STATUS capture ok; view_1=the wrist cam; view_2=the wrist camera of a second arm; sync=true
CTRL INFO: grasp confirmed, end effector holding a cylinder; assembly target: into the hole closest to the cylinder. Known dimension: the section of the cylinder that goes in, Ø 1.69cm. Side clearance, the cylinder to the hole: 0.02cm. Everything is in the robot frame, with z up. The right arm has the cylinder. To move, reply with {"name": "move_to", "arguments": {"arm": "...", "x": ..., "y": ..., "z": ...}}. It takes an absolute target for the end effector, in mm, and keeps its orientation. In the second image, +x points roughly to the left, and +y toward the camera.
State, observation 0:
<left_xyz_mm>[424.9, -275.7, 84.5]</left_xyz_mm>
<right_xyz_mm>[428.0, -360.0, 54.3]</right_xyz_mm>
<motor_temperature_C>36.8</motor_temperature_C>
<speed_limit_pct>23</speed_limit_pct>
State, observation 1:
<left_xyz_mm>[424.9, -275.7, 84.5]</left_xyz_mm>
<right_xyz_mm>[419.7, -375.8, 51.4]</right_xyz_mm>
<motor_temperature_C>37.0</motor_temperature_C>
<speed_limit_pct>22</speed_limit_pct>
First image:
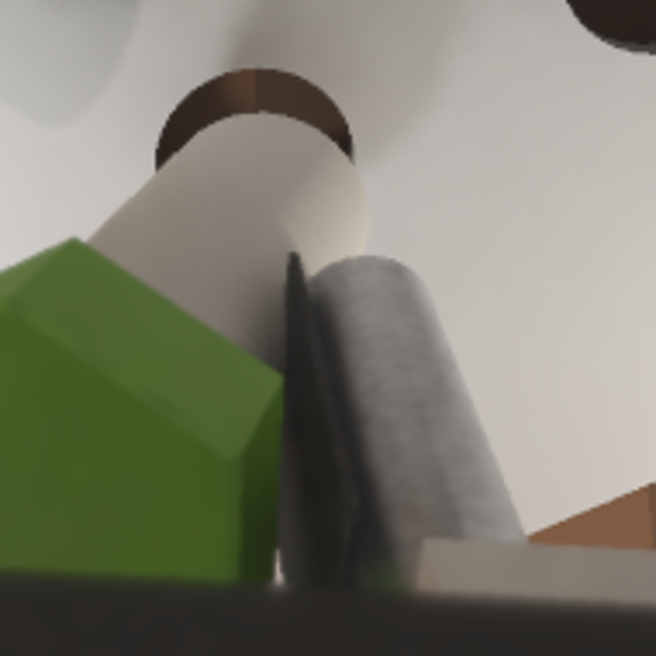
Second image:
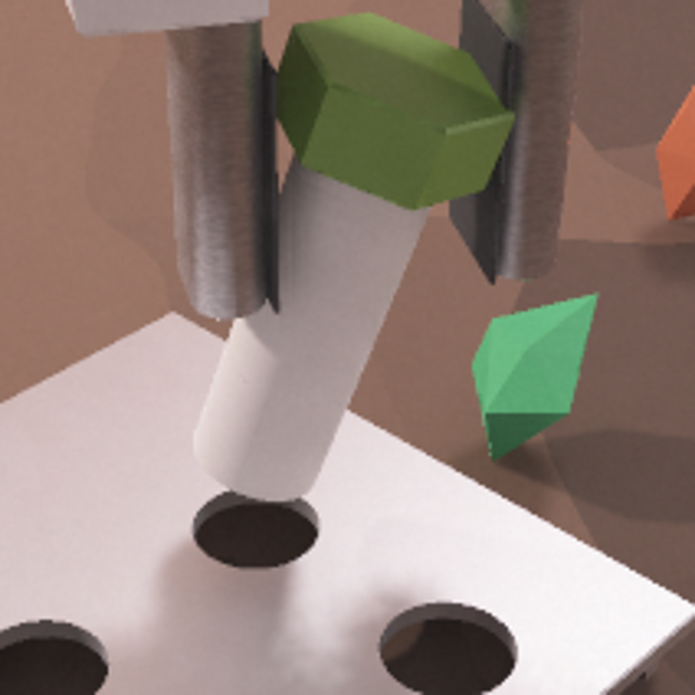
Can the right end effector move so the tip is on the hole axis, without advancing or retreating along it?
{"name": "move_to", "arguments": {"arm": "right", "x": 419.8, "y": -375.8, "z": 51.4}}
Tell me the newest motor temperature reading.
37.0 C
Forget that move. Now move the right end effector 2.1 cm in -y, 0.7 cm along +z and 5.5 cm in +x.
{"name": "move_to", "arguments": {"arm": "right", "x": 474.7, "y": -396.8, "z": 58.4}}
